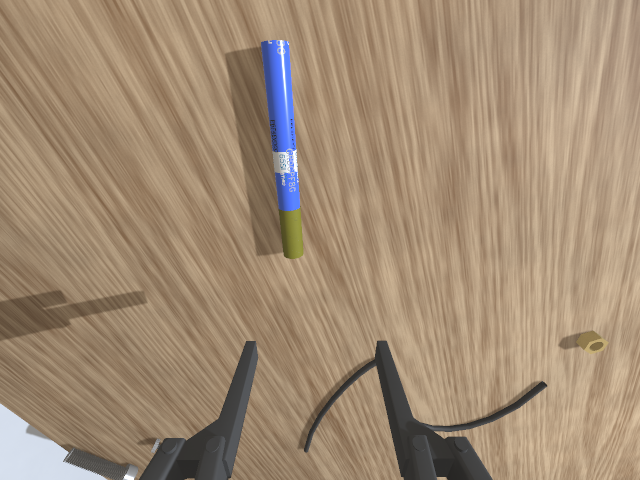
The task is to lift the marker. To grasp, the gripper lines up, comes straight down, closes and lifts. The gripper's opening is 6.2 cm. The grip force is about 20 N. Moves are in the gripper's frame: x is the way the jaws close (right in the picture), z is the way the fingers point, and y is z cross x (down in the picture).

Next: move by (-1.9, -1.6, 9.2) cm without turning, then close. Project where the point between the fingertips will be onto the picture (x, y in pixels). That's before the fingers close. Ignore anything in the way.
(293, 241)

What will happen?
It's held firmly, and lifts cleanly.
